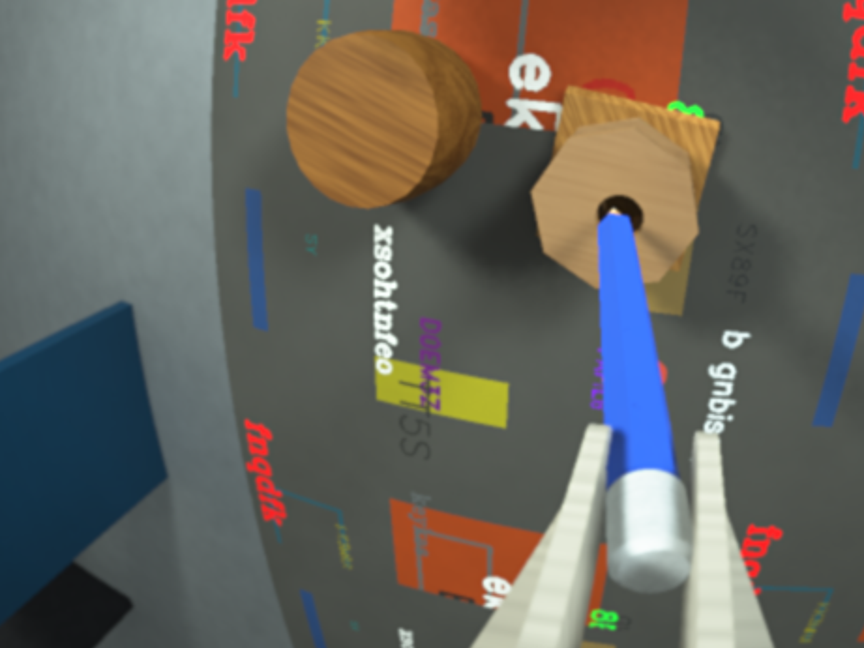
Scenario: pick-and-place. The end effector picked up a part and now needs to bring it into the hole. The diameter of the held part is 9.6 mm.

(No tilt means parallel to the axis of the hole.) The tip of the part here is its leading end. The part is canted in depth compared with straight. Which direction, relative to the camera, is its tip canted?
Away from the camera
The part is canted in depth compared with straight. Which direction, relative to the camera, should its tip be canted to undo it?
Toward the camera
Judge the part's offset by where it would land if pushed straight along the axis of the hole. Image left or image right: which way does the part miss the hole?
Image left
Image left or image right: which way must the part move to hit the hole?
Image right
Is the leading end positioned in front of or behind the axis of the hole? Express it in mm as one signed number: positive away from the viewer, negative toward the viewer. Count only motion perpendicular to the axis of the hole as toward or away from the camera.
-3
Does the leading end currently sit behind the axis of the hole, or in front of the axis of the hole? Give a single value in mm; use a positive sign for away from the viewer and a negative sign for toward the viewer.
-3
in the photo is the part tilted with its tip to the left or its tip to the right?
left
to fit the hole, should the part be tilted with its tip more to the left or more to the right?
right
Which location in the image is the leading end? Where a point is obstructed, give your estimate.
(613, 210)
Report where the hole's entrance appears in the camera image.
(619, 218)
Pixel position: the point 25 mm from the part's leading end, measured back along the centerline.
(616, 240)
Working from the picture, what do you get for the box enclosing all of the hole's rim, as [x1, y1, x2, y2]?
[595, 194, 643, 241]
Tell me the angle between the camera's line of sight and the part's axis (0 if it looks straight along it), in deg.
17.5
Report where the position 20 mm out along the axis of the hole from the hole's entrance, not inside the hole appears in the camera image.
(611, 241)
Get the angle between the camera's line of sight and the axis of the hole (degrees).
19.0
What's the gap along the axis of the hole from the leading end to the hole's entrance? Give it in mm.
3 mm
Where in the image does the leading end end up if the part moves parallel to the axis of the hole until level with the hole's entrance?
(614, 207)
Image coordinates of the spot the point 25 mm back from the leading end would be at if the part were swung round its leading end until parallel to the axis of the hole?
(602, 240)
